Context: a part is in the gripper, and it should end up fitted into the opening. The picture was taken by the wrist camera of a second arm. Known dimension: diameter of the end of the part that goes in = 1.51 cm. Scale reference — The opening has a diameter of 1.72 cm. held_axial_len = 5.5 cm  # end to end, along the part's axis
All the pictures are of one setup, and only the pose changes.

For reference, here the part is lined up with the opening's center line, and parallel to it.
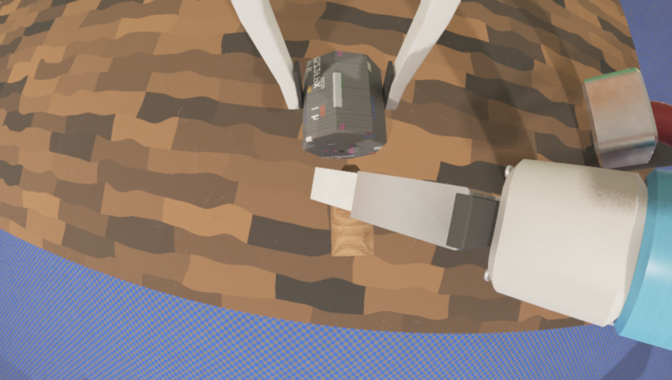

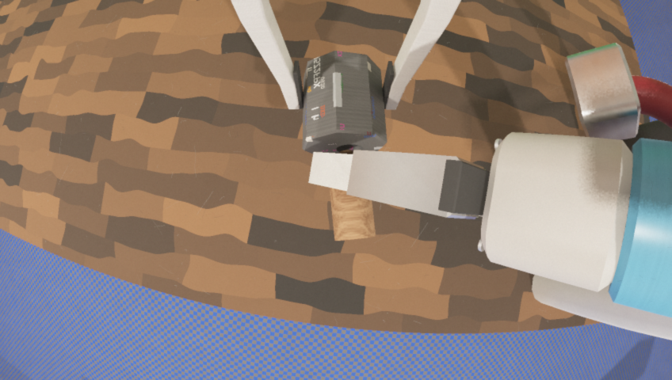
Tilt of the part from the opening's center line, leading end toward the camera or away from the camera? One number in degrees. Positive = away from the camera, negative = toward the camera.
-4

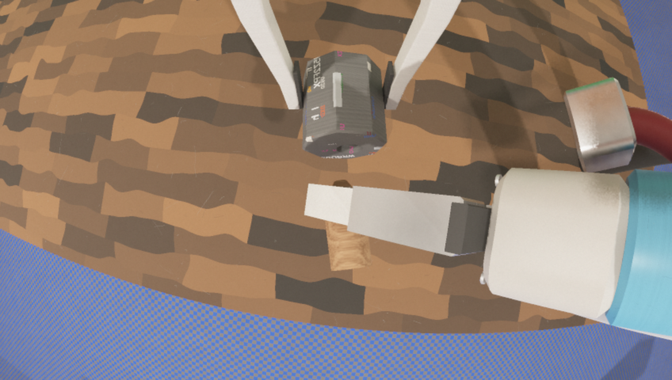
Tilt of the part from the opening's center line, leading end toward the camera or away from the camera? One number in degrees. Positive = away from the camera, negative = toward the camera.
1

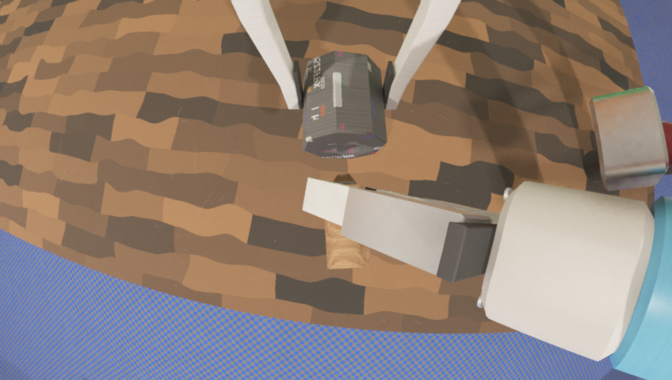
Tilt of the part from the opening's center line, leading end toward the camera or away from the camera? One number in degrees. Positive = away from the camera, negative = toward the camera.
1

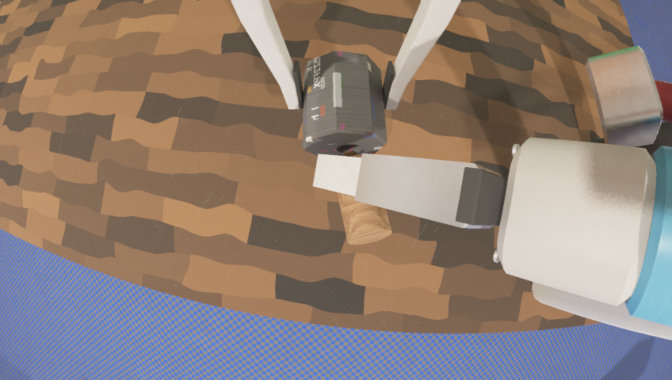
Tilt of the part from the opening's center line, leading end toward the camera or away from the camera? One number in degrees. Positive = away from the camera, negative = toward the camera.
14

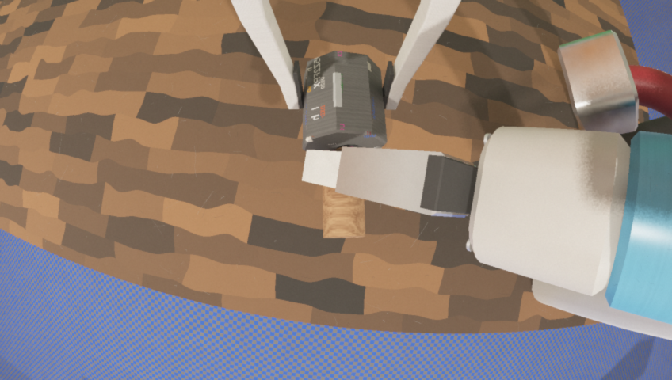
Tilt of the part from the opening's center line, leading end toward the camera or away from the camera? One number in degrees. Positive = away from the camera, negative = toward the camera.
0

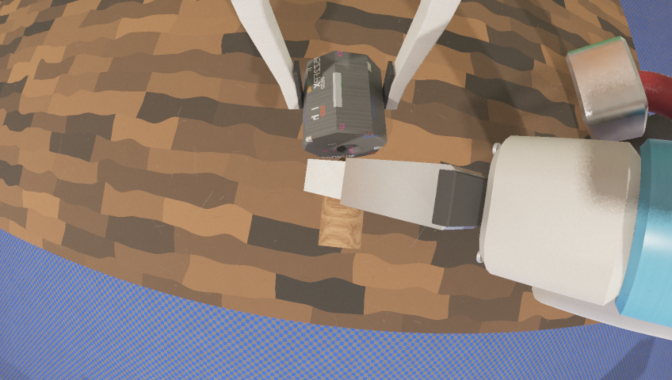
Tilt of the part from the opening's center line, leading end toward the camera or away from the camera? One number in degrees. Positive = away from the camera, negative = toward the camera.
-1

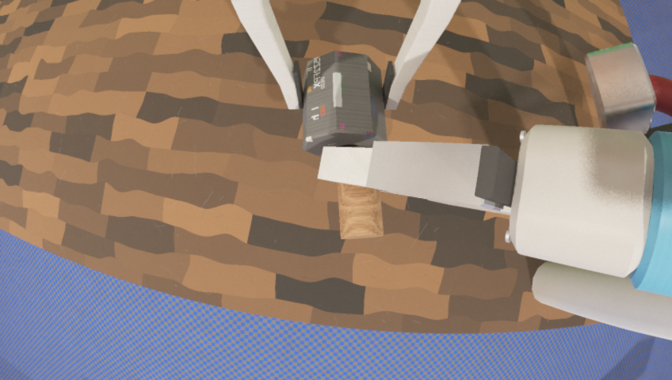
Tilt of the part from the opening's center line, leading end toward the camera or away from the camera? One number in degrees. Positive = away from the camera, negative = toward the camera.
1
